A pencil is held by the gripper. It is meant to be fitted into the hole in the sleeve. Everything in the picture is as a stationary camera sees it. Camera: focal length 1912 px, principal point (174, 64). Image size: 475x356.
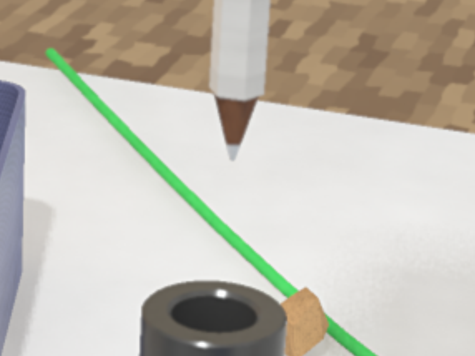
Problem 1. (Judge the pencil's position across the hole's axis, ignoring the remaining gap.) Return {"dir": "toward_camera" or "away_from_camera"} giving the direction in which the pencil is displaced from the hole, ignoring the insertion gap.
{"dir": "away_from_camera"}
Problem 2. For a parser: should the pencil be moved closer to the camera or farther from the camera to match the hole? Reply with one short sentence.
It should be moved closer to the camera.
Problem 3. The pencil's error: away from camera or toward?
Away from the camera.
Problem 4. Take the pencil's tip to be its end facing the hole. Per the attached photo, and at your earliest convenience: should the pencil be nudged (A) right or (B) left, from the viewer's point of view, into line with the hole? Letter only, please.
B
